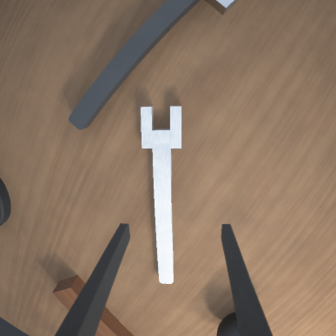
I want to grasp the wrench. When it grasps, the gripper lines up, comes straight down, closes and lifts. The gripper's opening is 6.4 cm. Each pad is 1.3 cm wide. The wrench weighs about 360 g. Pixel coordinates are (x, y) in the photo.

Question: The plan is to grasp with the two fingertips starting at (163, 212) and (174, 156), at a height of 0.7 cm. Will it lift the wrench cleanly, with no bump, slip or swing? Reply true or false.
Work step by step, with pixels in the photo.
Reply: Way in: a finger hits the wrench at (169, 155).
Answer: false
